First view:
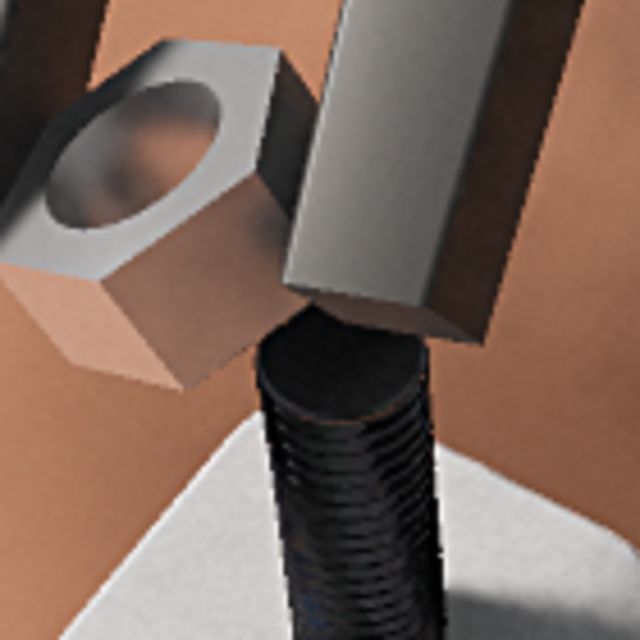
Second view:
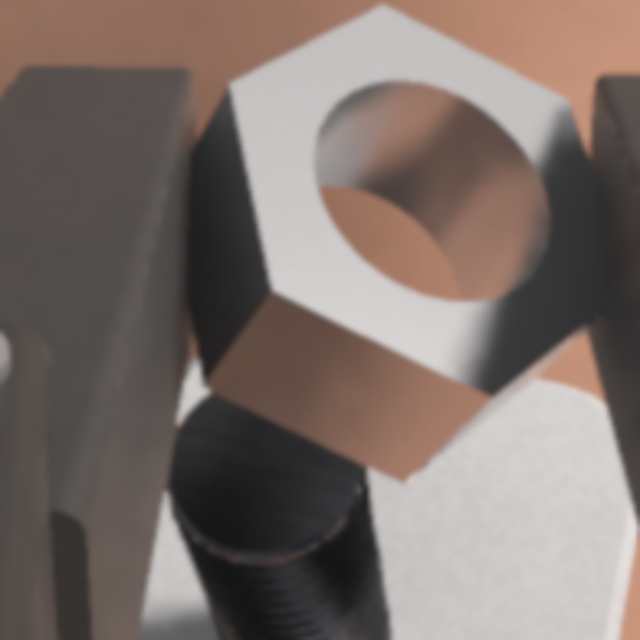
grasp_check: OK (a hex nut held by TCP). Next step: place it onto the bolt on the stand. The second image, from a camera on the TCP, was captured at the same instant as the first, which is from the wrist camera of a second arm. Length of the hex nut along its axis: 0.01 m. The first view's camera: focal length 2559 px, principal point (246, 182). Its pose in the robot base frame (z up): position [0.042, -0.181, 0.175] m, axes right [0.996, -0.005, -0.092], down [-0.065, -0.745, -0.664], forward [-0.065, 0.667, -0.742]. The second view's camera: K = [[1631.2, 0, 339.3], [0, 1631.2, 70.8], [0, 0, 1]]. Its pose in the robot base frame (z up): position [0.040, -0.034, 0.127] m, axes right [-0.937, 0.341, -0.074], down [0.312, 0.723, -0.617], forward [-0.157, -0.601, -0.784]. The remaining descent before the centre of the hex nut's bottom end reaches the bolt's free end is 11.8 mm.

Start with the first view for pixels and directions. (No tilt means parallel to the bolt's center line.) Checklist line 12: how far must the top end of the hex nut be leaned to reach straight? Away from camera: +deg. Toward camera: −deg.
-11.8°

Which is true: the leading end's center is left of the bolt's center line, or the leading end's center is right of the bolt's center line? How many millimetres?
left, 7 mm

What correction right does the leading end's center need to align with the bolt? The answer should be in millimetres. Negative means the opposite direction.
7

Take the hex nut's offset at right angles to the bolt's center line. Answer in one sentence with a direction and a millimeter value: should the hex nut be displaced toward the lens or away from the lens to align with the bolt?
It should be displaced 1 mm away from the lens.

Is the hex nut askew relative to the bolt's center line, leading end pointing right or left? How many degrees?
right, 23.6°
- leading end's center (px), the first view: (216, 264)
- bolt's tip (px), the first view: (340, 349)
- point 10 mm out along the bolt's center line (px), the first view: (330, 252)
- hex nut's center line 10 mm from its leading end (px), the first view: (134, 155)
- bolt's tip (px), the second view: (263, 461)
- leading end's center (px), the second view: (354, 287)
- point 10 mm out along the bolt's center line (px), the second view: (242, 379)
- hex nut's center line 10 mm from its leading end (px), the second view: (432, 188)
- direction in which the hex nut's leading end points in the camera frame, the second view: [-0.37, 0.57, 0.73]
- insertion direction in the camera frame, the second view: [0.07, 0.62, 0.78]
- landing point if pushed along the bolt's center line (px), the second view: (367, 390)
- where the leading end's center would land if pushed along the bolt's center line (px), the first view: (234, 378)
